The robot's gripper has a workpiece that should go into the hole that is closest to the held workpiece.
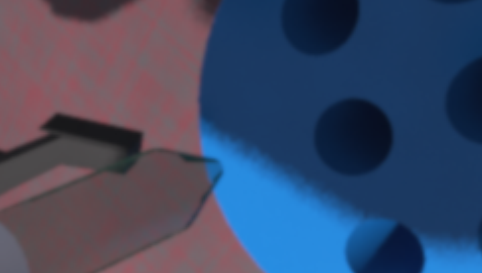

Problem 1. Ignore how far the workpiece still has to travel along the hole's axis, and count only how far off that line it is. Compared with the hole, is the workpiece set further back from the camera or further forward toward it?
Further forward
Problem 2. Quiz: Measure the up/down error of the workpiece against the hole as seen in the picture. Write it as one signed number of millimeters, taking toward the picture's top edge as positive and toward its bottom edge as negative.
+6 mm
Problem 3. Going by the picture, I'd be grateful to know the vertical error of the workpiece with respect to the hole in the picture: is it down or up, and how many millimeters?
Up, 6 mm
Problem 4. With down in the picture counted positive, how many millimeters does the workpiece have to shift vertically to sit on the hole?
6 mm
